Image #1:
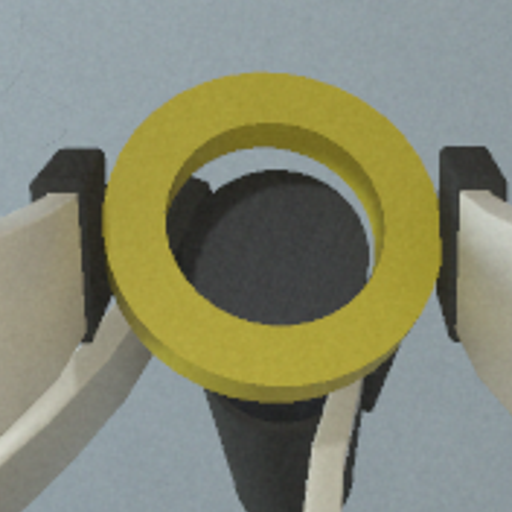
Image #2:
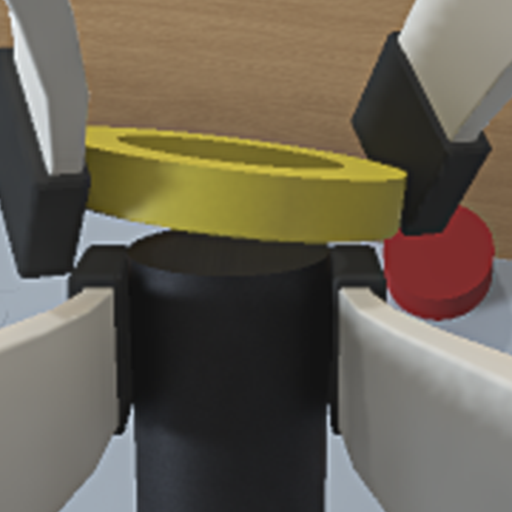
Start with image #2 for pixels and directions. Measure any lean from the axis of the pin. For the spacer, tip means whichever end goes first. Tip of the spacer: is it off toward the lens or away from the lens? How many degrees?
Toward the lens, 5°

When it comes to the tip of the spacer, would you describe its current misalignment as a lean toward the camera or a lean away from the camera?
Toward

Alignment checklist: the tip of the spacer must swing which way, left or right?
right

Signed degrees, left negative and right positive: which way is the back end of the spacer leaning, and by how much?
+7°

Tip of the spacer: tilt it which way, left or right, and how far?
7° to the right
